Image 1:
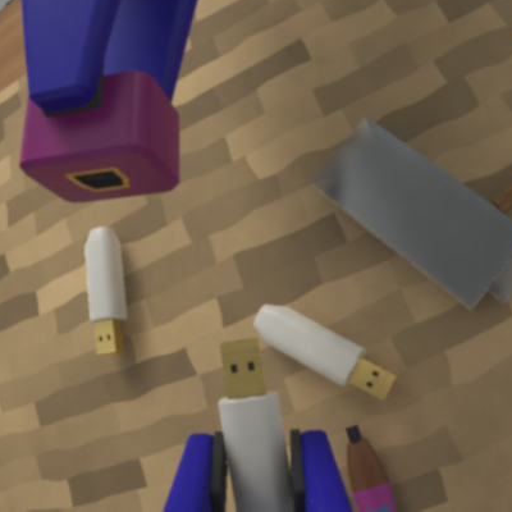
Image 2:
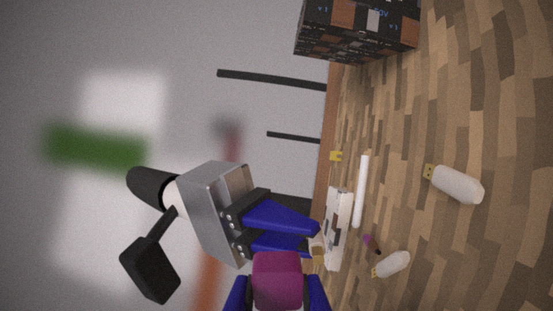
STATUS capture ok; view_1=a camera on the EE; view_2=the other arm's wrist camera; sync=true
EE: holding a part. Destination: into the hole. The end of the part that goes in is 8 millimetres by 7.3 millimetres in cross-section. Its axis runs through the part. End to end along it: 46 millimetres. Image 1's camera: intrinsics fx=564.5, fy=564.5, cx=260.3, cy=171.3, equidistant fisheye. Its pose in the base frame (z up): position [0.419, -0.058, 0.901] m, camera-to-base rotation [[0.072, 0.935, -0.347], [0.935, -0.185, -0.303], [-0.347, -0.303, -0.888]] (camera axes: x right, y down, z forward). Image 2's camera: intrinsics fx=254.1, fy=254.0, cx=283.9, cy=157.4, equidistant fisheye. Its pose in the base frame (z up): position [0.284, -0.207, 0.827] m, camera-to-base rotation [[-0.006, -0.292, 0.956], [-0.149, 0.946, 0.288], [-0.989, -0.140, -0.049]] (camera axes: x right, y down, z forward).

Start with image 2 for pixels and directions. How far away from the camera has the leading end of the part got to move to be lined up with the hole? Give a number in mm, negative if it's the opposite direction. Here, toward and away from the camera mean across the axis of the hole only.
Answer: -22.7
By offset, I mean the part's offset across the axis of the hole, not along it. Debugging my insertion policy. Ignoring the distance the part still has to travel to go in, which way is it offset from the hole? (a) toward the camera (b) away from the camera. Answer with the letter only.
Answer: b
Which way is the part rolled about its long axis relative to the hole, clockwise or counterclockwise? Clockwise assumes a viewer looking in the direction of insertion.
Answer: clockwise
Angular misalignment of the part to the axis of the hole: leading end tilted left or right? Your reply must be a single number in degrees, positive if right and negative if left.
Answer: -4
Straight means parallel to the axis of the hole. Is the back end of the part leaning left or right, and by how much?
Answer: Right, 4°
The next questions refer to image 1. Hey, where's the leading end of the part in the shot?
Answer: (239, 340)
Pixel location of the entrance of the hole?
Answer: (101, 180)
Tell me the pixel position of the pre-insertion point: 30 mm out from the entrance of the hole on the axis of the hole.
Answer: (97, 338)
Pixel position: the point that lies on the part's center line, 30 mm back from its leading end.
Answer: (260, 476)
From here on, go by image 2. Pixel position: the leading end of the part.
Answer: (318, 260)
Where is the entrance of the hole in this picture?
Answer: (276, 270)
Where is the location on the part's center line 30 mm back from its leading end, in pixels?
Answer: (315, 237)
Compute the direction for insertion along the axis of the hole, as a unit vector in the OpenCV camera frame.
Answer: [0.04, 0.30, -0.95]
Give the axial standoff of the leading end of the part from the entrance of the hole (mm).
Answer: 29.2 mm
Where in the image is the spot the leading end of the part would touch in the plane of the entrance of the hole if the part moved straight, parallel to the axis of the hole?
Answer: (326, 293)
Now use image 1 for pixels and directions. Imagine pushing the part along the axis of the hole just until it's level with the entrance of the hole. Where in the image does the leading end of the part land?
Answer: (232, 210)
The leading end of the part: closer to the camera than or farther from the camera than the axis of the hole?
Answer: farther
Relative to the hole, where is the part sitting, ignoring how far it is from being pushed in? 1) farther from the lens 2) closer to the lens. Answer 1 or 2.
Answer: 1
